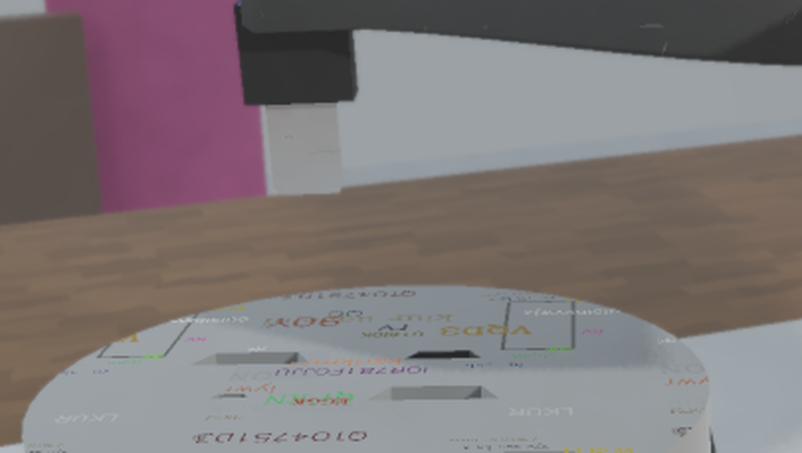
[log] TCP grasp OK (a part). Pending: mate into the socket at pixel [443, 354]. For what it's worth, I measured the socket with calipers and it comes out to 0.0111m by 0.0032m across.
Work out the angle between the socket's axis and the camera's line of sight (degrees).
71

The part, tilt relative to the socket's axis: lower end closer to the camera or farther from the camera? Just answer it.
farther

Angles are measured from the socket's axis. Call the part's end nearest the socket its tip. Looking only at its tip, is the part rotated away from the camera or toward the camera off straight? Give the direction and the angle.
Away from the camera, 7°

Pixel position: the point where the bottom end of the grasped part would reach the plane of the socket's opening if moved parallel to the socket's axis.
(322, 353)

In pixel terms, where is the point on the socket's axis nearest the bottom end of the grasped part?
(434, 189)

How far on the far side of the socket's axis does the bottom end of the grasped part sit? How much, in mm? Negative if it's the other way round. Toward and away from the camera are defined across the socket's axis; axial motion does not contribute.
4.2

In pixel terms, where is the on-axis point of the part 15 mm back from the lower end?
(301, 96)

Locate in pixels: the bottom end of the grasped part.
(310, 191)

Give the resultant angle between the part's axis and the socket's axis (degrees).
7
